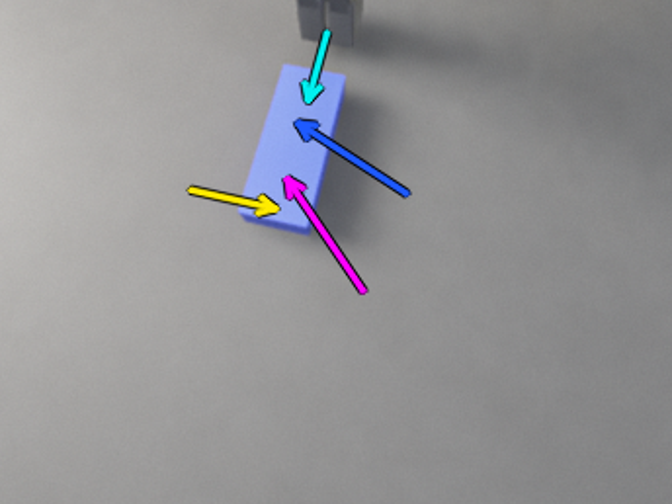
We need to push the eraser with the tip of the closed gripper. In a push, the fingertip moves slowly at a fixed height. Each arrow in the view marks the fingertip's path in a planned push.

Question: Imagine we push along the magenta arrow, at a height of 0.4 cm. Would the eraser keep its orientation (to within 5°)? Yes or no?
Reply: No
